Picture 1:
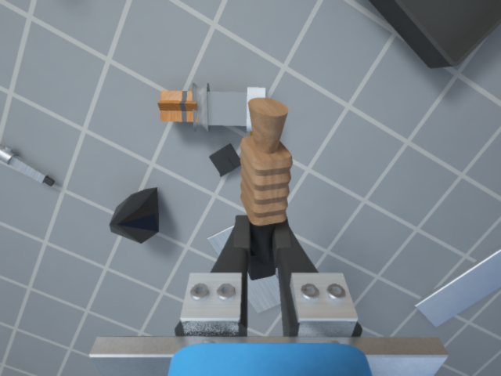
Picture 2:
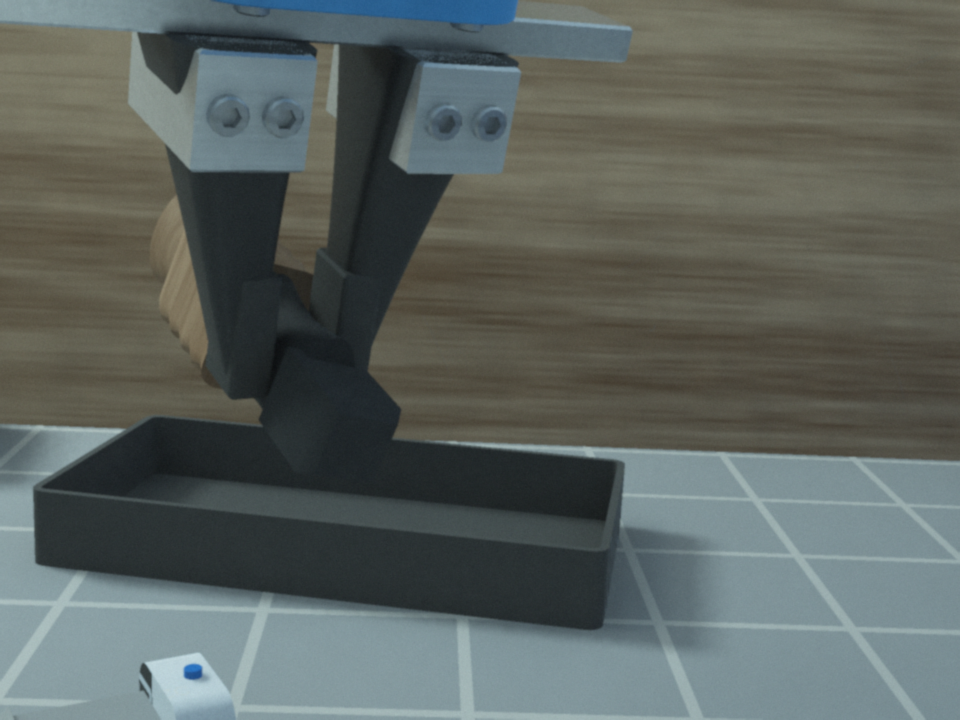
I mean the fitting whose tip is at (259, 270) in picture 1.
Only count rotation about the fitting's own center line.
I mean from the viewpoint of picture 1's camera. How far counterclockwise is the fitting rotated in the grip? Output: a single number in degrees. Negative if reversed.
15

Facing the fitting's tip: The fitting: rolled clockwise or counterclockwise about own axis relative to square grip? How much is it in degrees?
Clockwise, 15°

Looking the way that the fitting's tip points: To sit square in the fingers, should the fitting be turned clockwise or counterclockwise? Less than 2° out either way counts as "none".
Clockwise
